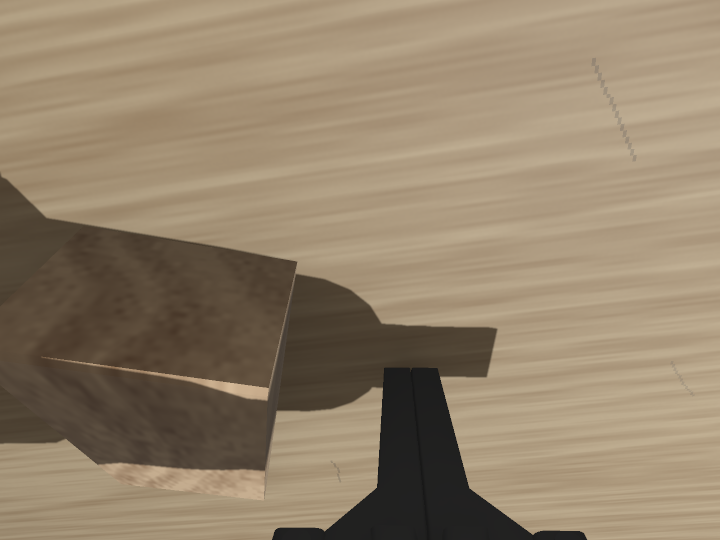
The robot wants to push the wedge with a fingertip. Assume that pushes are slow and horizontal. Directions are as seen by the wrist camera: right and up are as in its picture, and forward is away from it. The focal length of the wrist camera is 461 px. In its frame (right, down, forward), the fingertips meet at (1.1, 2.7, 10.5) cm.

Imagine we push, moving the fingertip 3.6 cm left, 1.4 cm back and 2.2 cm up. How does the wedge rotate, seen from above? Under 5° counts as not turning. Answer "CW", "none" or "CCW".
CCW
